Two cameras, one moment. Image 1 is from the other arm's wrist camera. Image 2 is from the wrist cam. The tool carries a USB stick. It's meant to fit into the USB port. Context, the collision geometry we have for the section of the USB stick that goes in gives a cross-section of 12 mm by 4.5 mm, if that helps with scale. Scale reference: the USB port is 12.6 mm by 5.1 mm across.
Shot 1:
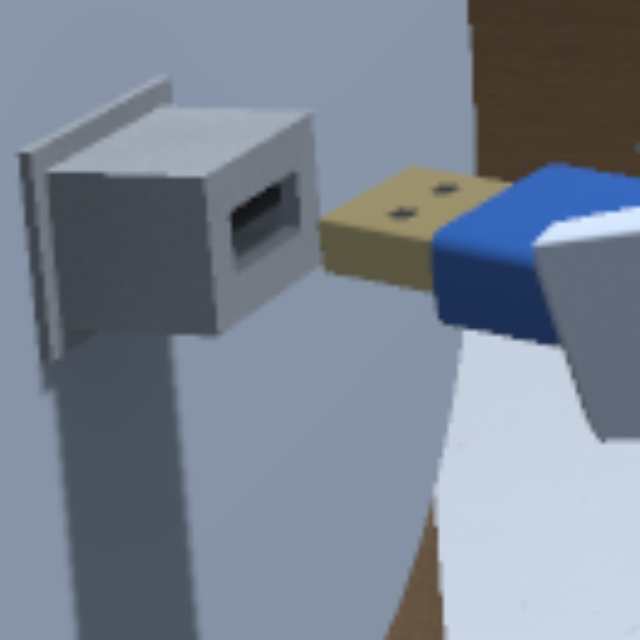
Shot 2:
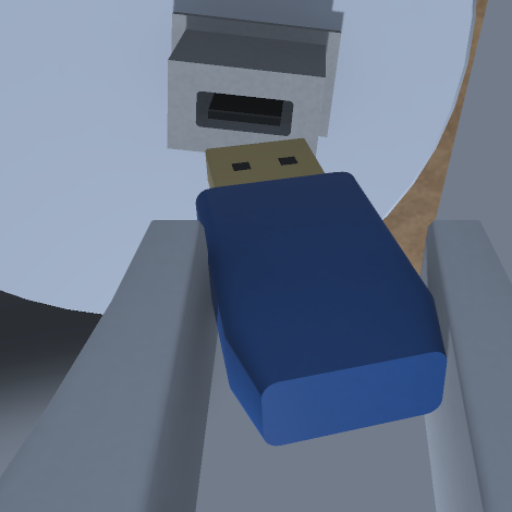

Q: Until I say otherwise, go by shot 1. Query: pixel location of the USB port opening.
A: (266, 221)
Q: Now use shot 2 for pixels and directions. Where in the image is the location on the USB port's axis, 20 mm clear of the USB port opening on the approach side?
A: (225, 190)
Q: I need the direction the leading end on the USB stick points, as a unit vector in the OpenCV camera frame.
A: [-0.26, -0.47, 0.85]
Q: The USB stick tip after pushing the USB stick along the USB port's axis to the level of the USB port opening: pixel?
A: (262, 125)
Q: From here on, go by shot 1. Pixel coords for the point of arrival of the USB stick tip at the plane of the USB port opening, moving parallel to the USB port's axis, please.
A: (251, 213)
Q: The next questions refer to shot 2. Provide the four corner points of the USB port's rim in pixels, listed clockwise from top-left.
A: (196, 90), (293, 101), (290, 136), (195, 126)
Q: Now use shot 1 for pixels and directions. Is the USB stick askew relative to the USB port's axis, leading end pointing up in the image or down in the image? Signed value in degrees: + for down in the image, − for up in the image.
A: -7
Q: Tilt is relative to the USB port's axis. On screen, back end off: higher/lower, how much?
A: Lower, 7°
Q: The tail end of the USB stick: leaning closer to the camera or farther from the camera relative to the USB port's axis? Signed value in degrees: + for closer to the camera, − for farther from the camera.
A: 14
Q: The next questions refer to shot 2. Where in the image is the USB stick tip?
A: (256, 159)
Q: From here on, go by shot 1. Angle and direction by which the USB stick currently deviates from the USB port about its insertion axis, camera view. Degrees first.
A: 7° counterclockwise
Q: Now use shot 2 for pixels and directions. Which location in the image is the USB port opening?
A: (244, 114)
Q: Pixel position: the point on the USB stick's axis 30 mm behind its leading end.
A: (322, 317)
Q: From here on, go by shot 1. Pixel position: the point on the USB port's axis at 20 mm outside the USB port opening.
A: (508, 231)
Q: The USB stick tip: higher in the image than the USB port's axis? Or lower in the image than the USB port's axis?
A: higher
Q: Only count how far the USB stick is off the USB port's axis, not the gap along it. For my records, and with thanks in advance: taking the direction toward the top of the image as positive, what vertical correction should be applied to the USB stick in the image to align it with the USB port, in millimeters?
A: -0.6 mm
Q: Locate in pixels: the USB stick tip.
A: (367, 217)
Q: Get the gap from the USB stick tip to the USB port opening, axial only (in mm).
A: 9.6 mm
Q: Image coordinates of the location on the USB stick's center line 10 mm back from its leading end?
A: (473, 237)
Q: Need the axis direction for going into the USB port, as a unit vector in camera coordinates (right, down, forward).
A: [-0.97, -0.04, 0.23]
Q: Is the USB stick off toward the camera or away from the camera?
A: toward the camera
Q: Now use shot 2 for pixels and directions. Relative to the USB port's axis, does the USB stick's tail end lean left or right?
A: right
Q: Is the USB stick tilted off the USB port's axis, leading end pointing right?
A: no
